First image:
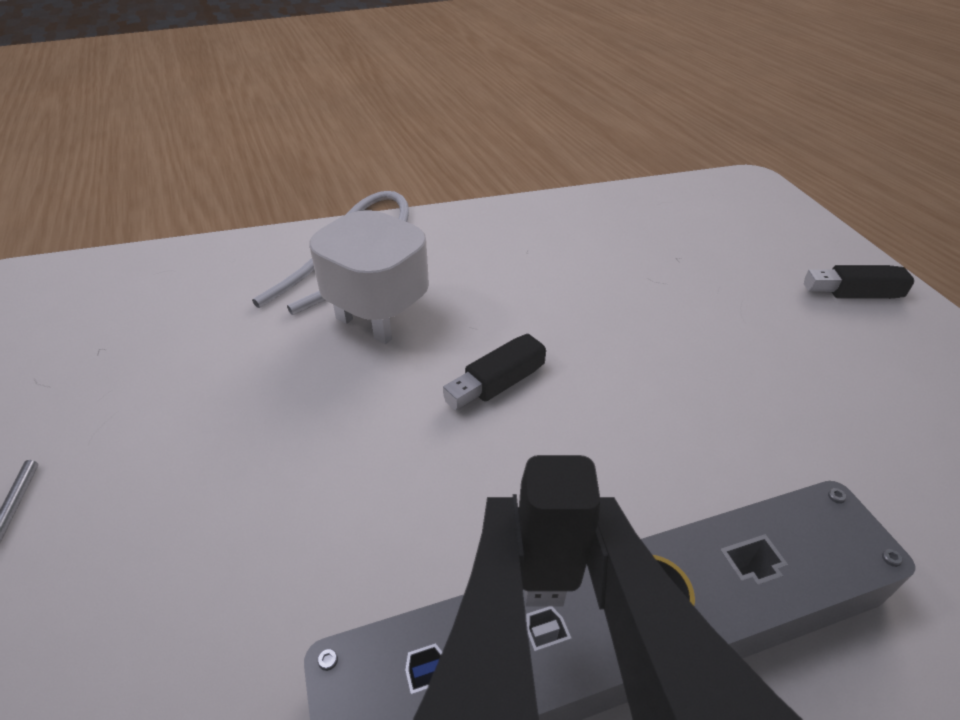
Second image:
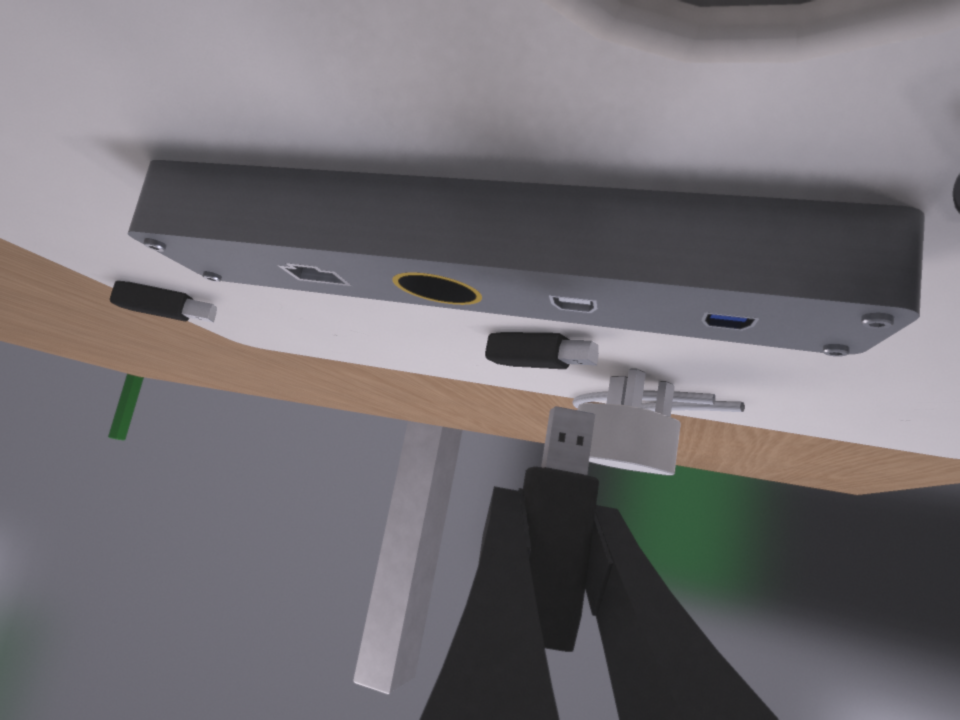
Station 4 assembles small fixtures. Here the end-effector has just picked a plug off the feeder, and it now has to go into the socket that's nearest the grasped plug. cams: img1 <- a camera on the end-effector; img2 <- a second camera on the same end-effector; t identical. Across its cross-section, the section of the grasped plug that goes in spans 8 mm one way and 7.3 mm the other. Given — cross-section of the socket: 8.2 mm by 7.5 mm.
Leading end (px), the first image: (543, 590)
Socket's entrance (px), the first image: (546, 626)
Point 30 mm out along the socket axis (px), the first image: (557, 566)
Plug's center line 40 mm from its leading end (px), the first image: (560, 489)
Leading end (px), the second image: (570, 411)
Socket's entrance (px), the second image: (573, 304)
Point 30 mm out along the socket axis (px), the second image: (550, 448)
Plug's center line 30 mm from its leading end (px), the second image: (547, 569)
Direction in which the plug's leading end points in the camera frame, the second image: [0.17, -0.96, 0.22]
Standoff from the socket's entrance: 22.2 mm
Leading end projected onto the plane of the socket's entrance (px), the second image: (587, 305)
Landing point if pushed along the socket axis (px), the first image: (536, 633)

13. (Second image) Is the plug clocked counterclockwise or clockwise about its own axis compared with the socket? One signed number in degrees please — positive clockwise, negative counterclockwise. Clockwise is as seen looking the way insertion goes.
18

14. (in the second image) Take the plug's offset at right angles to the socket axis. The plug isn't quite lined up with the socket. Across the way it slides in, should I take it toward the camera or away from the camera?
away

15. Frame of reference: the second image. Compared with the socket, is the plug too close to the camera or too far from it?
Too close

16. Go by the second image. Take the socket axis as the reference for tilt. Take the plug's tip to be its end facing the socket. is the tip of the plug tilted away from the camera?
yes

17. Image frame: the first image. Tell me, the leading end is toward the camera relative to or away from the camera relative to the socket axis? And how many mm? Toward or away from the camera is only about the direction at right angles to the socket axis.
Toward, 2.1 mm

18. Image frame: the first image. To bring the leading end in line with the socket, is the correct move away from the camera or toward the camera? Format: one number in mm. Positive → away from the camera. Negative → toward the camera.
2.1
